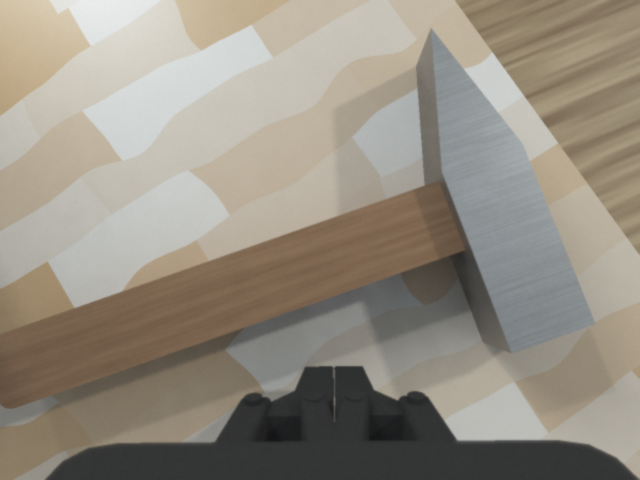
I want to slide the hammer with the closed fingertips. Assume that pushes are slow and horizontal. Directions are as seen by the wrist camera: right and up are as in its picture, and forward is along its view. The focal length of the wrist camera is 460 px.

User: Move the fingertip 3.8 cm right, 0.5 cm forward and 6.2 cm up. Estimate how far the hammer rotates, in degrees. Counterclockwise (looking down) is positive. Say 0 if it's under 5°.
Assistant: -22

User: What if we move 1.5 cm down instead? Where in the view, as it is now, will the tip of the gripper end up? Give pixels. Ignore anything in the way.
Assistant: (334, 445)
